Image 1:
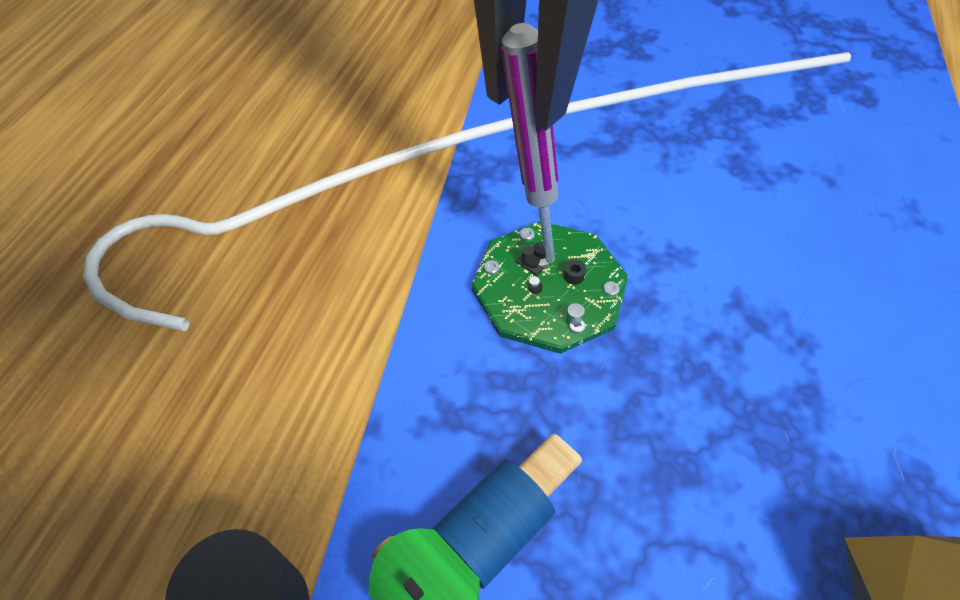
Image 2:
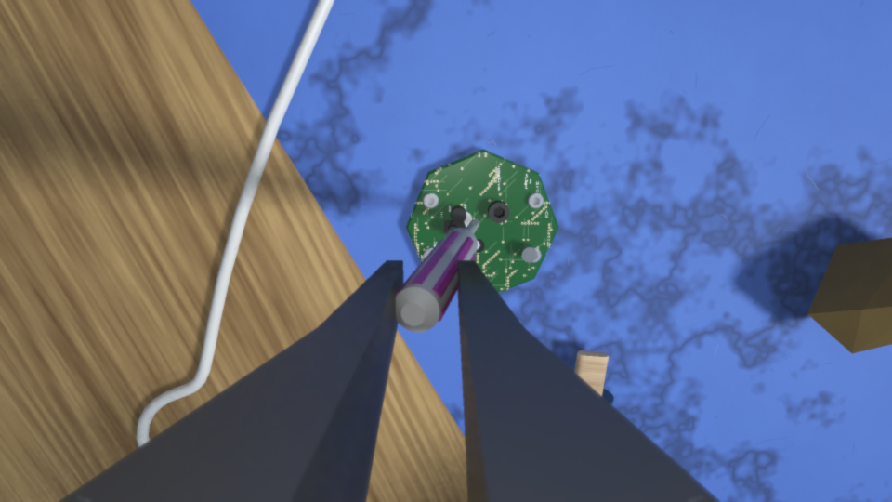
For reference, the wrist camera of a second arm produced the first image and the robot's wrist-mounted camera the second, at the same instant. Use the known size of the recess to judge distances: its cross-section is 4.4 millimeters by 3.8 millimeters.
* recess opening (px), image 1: [575, 268]
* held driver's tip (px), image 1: [550, 260]
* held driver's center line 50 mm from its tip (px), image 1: [537, 158]
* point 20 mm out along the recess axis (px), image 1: [581, 235]
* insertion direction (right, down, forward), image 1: [0.00, 0.56, 0.83]
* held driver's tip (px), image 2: [475, 222]
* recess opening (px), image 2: [499, 212]
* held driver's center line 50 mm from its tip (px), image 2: [451, 258]
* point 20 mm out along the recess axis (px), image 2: [504, 222]
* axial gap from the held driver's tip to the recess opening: 0.7 mm
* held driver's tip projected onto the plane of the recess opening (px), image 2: [475, 222]
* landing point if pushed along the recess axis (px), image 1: [550, 261]

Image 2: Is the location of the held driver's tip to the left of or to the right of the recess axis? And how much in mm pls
left, 9.4 mm

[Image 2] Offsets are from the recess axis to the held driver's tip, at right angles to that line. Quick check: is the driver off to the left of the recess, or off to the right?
It's off to the left.

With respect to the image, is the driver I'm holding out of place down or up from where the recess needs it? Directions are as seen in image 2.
down

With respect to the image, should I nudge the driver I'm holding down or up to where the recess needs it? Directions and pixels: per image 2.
up

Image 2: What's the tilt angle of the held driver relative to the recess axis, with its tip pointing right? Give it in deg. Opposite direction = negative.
12

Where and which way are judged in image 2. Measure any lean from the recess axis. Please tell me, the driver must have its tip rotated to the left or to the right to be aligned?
To the left.

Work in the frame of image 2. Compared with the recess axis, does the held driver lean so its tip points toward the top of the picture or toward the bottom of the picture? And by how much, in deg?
up, 1 deg

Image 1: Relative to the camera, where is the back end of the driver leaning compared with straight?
Away from the camera

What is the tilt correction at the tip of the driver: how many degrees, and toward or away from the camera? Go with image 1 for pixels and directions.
4° away from the camera

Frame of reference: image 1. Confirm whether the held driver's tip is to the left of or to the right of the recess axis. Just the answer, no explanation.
left
